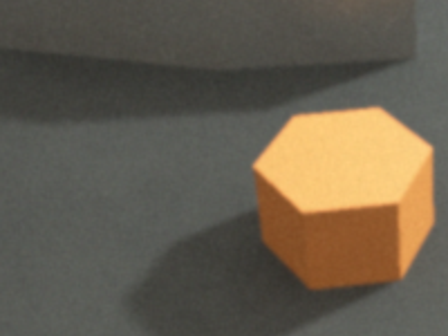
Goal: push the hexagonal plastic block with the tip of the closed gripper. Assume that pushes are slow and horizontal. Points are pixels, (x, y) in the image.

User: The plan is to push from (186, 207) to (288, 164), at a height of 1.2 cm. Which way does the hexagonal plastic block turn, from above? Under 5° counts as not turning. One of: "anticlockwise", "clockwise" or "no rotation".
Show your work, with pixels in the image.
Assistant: In the image, it goes mostly right.
The center of mass is at (346, 195).
The push's line passes above the center of mass.
Pushing right, above the center of mass, turns it clockwise.
Answer: clockwise
